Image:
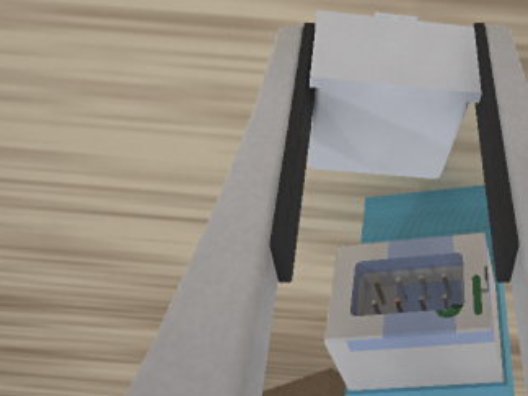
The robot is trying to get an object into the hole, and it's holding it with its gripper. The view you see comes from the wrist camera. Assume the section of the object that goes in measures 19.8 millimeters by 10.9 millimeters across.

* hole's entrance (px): (407,283)
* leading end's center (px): (375,143)
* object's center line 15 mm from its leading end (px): (390,81)
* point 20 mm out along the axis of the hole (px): (382,211)
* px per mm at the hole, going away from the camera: 4.9
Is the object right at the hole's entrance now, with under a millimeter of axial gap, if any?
no
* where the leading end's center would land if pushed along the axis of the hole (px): (414,265)
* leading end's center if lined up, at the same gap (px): (366,162)
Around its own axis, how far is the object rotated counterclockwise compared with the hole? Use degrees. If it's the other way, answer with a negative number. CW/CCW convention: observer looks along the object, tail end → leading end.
2
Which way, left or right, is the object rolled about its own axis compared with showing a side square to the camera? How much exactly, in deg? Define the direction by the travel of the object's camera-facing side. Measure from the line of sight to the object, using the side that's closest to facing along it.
10° right
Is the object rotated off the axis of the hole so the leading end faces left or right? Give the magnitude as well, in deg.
17° left
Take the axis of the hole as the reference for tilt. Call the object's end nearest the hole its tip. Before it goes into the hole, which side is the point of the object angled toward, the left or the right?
It's angled toward the left.
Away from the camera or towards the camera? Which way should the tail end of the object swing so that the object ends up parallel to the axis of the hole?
away
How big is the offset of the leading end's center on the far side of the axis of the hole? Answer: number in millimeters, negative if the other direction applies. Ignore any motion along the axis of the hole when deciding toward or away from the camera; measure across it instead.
3.1
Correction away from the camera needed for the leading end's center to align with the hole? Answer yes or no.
no
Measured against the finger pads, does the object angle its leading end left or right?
left
